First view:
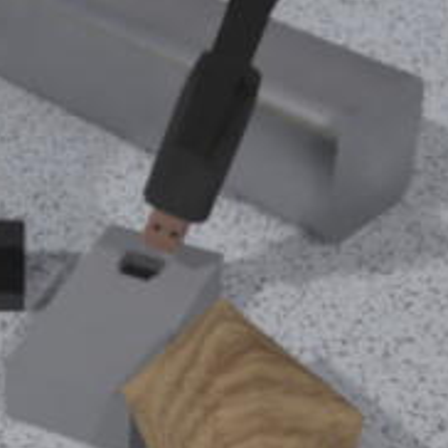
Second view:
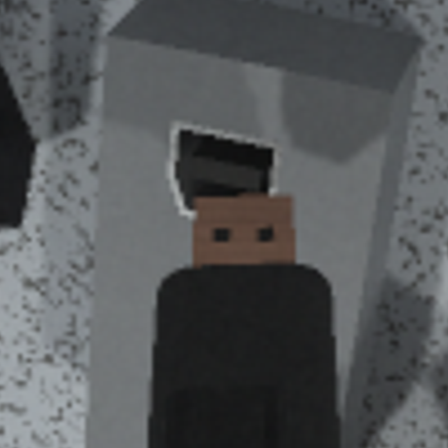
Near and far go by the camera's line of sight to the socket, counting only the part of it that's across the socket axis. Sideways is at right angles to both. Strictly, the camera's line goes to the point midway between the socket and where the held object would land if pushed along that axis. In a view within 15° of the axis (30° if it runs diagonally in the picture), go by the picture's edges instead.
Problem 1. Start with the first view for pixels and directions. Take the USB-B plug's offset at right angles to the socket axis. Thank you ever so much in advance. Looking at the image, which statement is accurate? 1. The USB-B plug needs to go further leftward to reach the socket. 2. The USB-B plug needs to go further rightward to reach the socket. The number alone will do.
1
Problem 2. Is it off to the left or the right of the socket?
right
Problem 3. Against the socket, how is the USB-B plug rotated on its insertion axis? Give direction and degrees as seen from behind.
Anticlockwise 7°
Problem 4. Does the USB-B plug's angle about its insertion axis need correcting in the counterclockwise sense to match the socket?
No.
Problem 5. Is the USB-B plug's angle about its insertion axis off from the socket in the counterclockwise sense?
Yes.
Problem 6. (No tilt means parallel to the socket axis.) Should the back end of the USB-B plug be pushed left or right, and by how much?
Left, 13°
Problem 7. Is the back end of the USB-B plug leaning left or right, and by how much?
Right, 13°
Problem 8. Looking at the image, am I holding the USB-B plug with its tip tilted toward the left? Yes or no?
Yes
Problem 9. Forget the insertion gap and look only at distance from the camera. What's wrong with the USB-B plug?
Too close to the camera.
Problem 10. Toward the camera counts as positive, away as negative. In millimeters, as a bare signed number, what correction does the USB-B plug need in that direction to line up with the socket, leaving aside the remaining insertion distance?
-1.5
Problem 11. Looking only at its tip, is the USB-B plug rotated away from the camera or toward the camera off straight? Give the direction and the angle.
Away from the camera, 11°
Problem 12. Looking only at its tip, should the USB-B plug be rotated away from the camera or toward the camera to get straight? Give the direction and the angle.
Toward the camera, 11°
